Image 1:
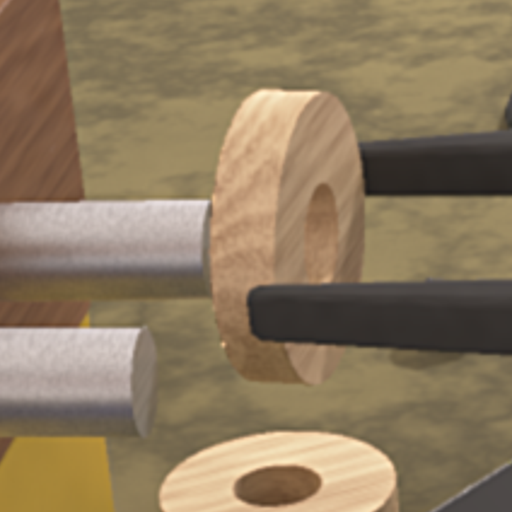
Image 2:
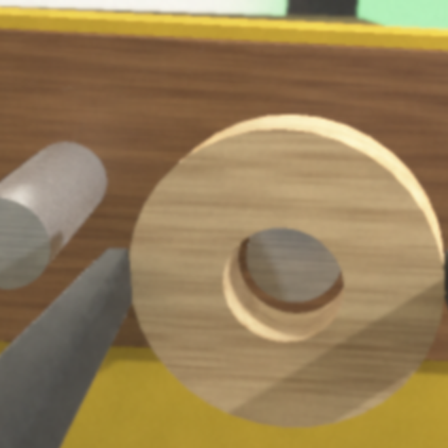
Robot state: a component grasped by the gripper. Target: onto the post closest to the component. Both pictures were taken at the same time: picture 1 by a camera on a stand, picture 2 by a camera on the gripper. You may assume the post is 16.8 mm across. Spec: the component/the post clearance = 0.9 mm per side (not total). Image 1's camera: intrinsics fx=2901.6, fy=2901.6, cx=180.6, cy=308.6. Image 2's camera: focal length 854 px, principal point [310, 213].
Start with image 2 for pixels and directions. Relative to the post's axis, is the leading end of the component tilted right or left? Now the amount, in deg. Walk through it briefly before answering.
Leading end at [293, 261]
10 mm back along its center line: [284, 283]
If it were straight, that would be at [292, 284]
The difference has a component of 8.3 px left
At about 6.52 px/mm, that's 8.3 / 6.52 = 1.3 mm
Its tail end leans asin(1.3 / 10) = 7° that way, so its leading end points right
=> Right, 7°
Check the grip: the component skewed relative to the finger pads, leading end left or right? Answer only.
Right
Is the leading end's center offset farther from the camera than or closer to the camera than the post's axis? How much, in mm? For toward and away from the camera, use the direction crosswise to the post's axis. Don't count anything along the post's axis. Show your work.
Image 2: leading end at [293, 261], post at [294, 257]
Image 1: leading end at [259, 236], post at [213, 249]
Let g be the gap along the axis, d the offset away from image 2's camera, and s the offset to the right in image 2
s ≈ -0.1 mm
In image 2 it looks 0.6 mm out along the axis: 0.35 g + 0.94 d = 0.6
In image 1 it looks 7.7 mm out along the axis: 0.97 g + 0.09 d + 0.21 s = 7.7
Solving: g = 8.2 mm, d = -2.4 mm
=> Closer, 2.4 mm
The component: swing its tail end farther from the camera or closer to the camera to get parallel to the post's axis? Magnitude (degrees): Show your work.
Leading end at [293, 261]
10 mm back along its center line: [284, 283]
If it were straight, that would be at [292, 284]
The difference has a component of 0.1 px closer to the camera
At about 6.06 px/mm, that's 0.1 / 6.06 = 0.0 mm
Its tail end leans asin(0.0 / 10) = 0° that way
=> 0°
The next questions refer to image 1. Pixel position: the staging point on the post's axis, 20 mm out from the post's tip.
[330, 248]
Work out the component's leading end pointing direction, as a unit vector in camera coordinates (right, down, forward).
[-0.93, -0.04, 0.35]
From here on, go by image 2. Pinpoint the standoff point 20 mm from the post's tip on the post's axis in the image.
[292, 303]
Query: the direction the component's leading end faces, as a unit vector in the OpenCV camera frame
[0.13, -0.29, 0.95]
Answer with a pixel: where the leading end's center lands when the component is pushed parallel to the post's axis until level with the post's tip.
[294, 244]
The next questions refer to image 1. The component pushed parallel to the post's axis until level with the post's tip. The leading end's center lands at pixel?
[211, 237]
